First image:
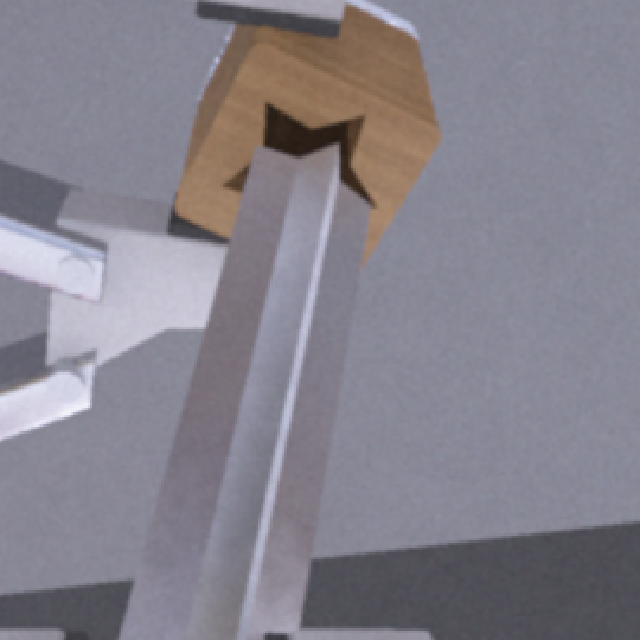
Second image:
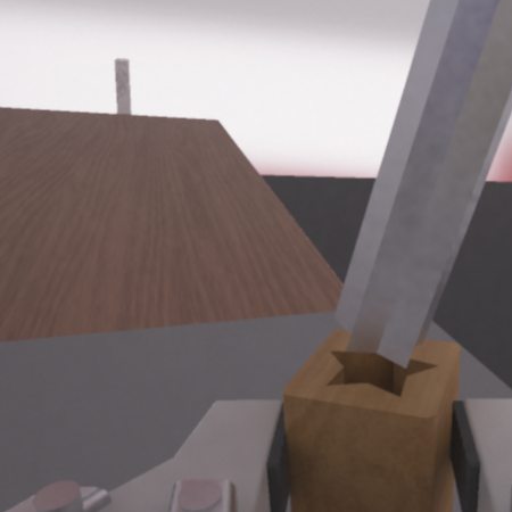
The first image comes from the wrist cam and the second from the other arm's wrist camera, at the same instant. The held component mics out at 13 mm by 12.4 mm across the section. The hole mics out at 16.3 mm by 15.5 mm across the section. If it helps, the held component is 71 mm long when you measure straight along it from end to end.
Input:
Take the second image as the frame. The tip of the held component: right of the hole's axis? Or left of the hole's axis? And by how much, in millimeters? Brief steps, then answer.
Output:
Leading end at (377, 338), hole at (377, 366)
Gap along the axis ≈ 4.3 mm
Pushed straight in, it lands at (378, 366)
Its miss has a component of 0.3 px right
Scale that way ≈ 7.21 px/mm
Offset = 0.3 / 7.21 = 0.0 mm
Answer: 0.0 mm
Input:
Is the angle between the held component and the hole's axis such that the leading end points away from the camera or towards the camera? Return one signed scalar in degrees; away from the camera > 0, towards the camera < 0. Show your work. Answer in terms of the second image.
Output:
If it were straight, the held component would be seen about 65° from end-on
It's seen about 61° from end-on
Its tail end leans 65 - 61 = 4° towards the camera, so its leading end points away from the camera
Answer: 4
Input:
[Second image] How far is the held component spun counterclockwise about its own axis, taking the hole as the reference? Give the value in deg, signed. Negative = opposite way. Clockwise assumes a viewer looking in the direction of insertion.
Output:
15
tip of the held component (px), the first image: (303, 190)
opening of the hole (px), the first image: (303, 172)
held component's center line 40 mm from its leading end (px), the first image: (229, 514)
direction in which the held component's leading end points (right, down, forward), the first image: [0.22, -0.75, 0.63]
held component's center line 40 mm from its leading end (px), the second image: (483, 32)
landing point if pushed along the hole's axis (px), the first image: (304, 173)
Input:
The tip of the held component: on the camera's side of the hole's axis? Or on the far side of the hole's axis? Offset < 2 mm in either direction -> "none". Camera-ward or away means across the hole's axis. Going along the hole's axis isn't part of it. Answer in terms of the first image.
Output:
none
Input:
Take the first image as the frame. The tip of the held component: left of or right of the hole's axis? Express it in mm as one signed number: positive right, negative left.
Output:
0.0
